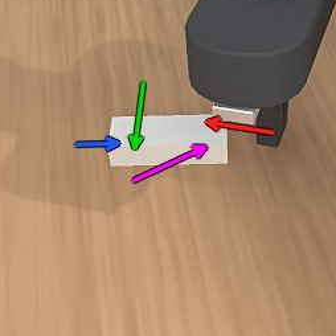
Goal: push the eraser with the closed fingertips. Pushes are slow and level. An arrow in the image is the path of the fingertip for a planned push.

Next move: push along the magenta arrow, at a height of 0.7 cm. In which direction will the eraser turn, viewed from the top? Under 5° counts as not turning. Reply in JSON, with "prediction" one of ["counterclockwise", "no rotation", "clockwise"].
{"prediction": "counterclockwise"}
